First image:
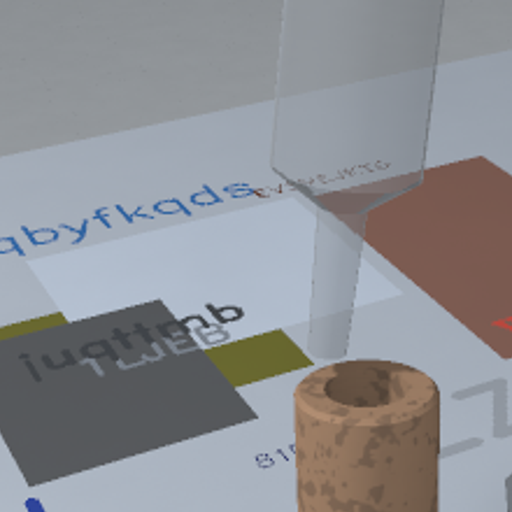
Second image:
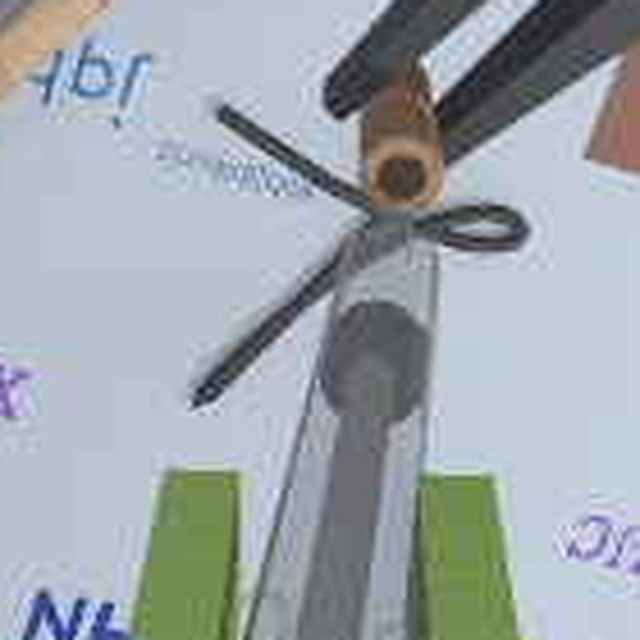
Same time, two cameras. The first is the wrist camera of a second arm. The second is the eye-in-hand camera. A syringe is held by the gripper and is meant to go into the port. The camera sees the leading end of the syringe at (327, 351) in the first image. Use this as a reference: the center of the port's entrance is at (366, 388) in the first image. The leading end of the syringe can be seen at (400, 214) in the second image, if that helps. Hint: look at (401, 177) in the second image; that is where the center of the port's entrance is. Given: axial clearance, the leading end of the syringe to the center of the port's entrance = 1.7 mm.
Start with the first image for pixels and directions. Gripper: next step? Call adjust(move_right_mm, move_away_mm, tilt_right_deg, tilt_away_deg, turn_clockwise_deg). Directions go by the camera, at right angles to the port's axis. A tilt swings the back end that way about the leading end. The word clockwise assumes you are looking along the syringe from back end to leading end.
adjust(3.1, -3.4, -7, -2, 0)
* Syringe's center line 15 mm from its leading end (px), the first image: (345, 175)
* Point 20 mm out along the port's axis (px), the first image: (362, 147)
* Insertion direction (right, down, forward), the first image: [0.01, 0.94, 0.33]
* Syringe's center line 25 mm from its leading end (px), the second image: (384, 305)
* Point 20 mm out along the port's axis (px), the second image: (408, 252)
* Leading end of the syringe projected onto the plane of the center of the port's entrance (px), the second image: (399, 208)
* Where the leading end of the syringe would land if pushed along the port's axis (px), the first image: (327, 370)
